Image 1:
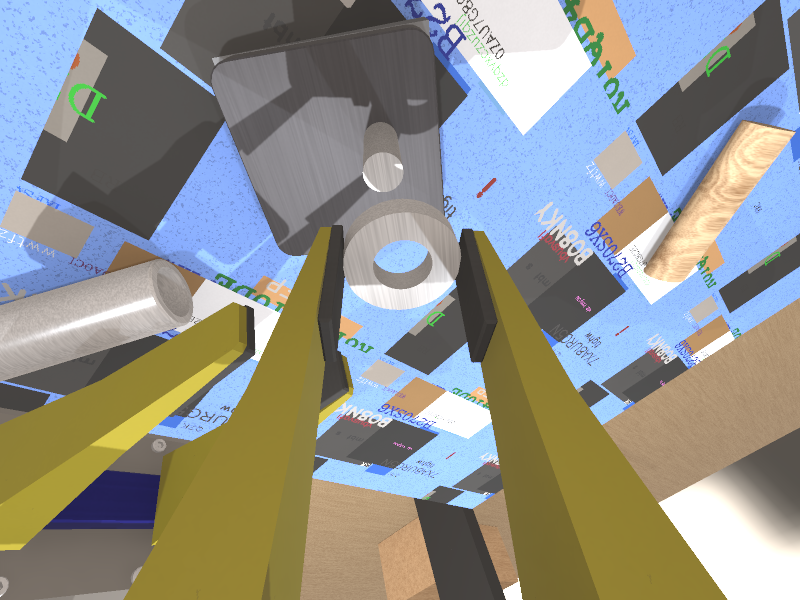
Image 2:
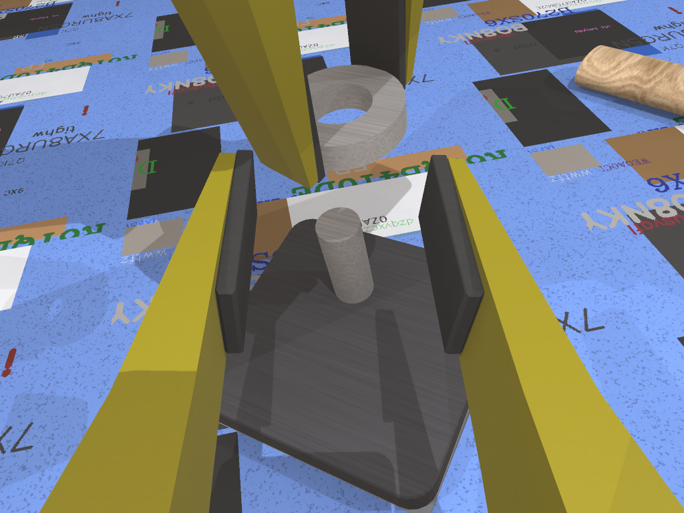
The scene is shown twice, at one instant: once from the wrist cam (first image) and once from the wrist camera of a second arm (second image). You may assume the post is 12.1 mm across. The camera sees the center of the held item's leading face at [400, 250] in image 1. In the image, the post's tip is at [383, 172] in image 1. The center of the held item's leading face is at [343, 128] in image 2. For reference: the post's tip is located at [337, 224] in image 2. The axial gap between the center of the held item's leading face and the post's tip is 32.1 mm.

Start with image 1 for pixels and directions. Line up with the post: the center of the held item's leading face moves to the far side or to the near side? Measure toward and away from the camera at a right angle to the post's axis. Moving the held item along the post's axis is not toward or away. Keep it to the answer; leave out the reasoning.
near side
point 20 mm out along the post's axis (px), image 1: [385, 203]
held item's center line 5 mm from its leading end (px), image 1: [402, 262]
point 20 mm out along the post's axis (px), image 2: [323, 169]
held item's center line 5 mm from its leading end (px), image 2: [340, 109]
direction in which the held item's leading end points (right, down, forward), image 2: [0.15, 0.62, 0.77]
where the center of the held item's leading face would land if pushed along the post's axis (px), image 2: [363, 224]
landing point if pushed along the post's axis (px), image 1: [393, 192]
